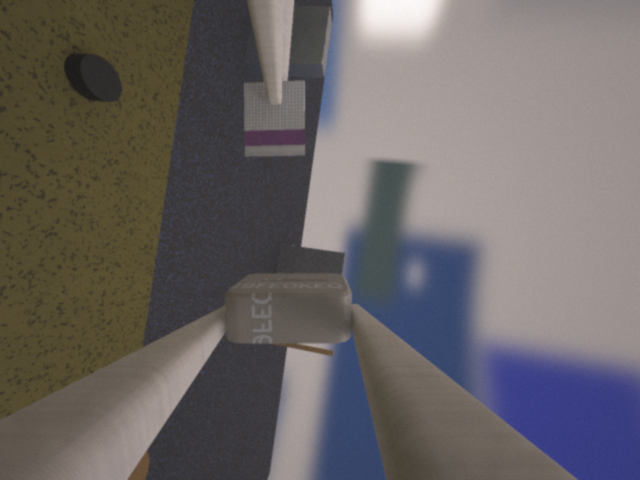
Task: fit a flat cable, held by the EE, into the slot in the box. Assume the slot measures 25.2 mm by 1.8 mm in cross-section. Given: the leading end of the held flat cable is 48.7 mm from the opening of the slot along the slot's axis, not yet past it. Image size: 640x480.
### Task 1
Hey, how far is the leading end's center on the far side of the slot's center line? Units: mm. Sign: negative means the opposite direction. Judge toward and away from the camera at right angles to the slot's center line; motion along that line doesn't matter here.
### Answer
7.6

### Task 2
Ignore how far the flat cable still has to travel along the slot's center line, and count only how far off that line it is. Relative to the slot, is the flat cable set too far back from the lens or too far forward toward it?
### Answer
Too far back from the lens, 7.6 mm.

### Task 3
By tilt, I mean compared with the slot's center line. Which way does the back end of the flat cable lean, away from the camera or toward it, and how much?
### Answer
Away from the camera, 2 degrees.

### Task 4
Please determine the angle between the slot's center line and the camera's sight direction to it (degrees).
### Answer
76 deg

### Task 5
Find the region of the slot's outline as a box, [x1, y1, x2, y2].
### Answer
[261, 279, 327, 280]

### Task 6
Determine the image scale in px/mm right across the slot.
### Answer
2.6

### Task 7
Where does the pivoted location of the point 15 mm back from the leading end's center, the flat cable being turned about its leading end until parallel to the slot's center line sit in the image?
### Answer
[274, 116]

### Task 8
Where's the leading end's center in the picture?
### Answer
[274, 155]

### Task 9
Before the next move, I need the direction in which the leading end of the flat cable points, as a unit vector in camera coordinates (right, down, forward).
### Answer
[0.00, 1.00, 0.04]

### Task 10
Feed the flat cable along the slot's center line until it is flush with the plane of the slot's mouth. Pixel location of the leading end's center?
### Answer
[276, 276]

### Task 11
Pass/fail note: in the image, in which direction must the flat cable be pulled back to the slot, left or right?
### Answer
Right

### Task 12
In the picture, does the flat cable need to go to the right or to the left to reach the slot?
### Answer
It needs to go to the right.

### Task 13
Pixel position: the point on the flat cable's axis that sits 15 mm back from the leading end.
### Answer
[274, 117]

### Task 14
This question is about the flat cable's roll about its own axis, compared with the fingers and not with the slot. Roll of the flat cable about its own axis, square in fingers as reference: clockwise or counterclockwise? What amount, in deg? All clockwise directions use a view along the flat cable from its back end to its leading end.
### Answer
Counterclockwise, 1 deg
